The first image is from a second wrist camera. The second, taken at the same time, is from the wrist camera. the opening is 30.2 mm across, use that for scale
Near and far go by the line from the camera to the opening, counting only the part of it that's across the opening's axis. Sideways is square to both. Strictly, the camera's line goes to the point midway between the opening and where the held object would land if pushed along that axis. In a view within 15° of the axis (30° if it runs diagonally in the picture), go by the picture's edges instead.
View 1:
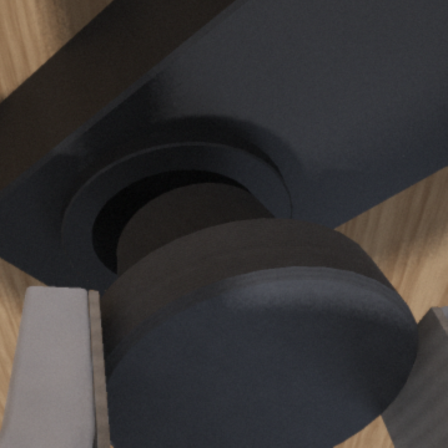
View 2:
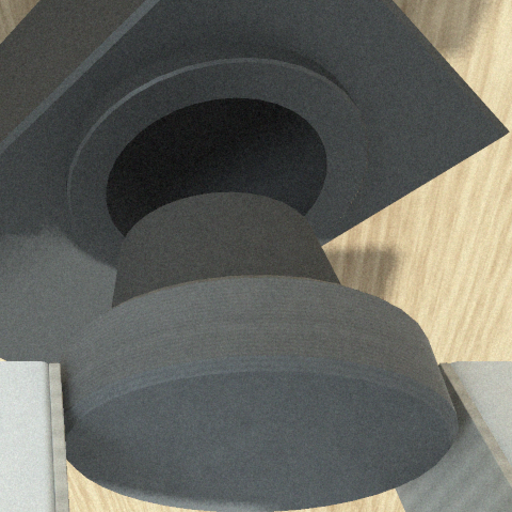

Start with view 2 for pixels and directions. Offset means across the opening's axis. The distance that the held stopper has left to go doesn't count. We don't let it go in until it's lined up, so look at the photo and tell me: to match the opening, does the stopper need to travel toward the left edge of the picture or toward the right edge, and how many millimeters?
Toward the right edge, 2.5 mm
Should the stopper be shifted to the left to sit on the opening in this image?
No
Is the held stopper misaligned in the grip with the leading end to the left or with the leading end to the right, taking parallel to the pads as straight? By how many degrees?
4° right
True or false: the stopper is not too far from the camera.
False
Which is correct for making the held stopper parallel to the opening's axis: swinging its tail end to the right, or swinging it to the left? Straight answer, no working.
right
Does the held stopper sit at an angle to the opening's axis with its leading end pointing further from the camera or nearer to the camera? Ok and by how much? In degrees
5° nearer
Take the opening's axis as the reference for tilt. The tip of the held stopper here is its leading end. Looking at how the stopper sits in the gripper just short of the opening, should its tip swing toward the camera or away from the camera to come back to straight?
Its tip should swing 5° away from the camera.
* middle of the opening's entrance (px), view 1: (175,232)
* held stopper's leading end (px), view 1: (193,245)
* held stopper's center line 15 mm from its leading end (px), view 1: (224,316)
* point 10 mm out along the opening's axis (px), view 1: (186,277)
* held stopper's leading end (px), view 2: (214,254)
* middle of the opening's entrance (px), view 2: (213,188)
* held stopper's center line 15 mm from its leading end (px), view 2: (229,353)
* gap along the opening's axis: 7.8 mm
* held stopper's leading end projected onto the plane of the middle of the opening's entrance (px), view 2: (203,215)
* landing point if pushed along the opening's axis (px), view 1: (184,212)
